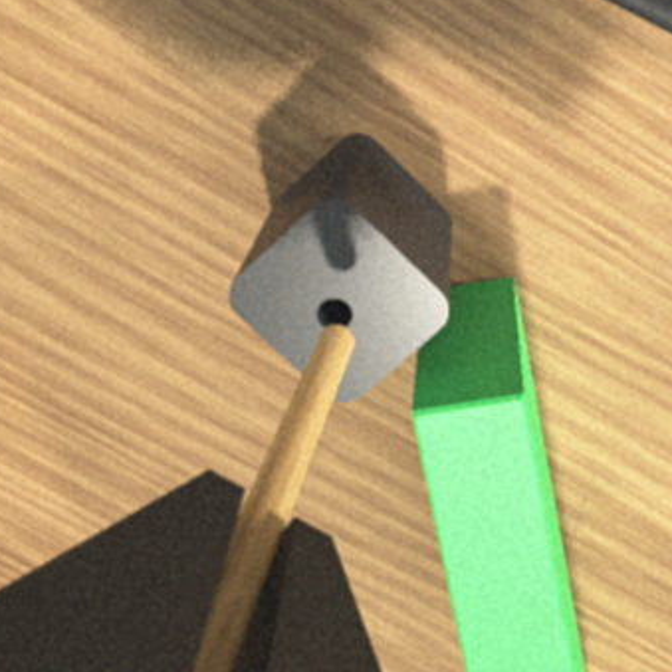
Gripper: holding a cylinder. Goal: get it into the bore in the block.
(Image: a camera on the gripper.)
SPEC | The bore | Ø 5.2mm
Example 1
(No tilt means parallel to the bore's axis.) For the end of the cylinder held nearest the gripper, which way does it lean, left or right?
left

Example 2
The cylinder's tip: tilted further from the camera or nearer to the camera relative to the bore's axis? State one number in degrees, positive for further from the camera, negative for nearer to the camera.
-2

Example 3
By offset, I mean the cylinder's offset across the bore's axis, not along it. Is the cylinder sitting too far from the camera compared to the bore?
No

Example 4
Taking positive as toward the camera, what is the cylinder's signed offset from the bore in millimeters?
+3 mm

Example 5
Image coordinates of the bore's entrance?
(334, 314)

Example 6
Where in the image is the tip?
(337, 339)

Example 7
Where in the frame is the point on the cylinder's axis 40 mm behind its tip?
(222, 615)

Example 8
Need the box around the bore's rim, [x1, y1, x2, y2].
[316, 298, 352, 331]

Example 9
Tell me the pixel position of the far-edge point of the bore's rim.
(330, 330)

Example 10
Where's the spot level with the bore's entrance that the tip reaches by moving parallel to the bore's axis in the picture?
(348, 295)

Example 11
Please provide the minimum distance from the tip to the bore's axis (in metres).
0.004 m
